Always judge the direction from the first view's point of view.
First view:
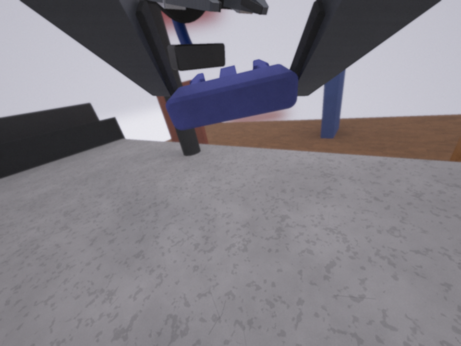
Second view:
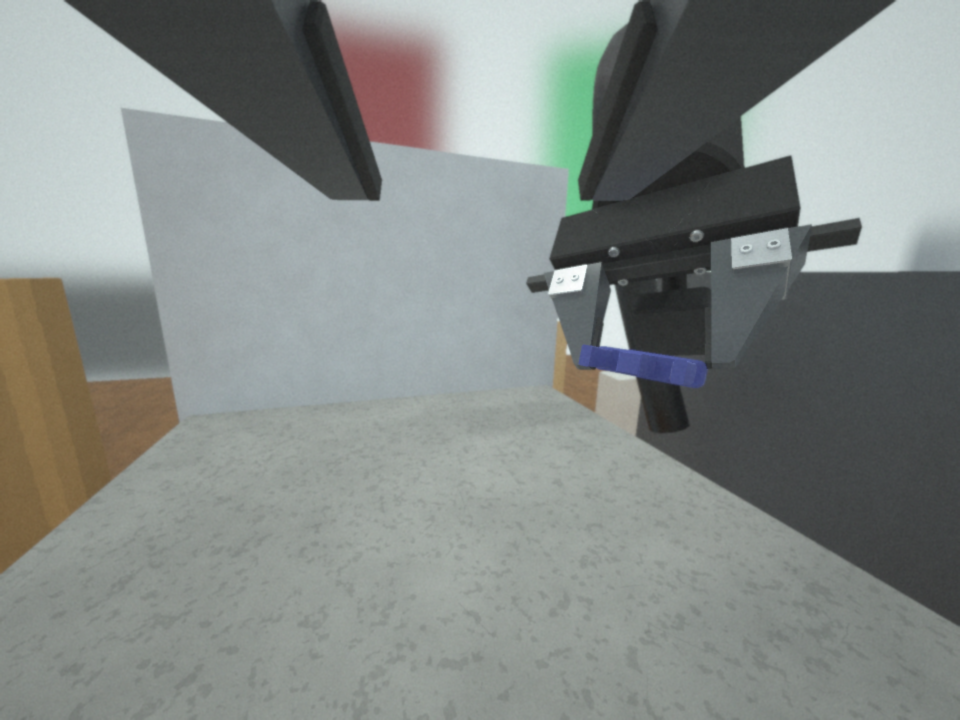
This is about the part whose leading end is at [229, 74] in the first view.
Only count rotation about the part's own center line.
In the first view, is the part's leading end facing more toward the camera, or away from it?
away

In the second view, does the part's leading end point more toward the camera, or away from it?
toward

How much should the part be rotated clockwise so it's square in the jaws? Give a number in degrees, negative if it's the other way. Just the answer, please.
12

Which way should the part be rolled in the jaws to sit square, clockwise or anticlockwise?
clockwise
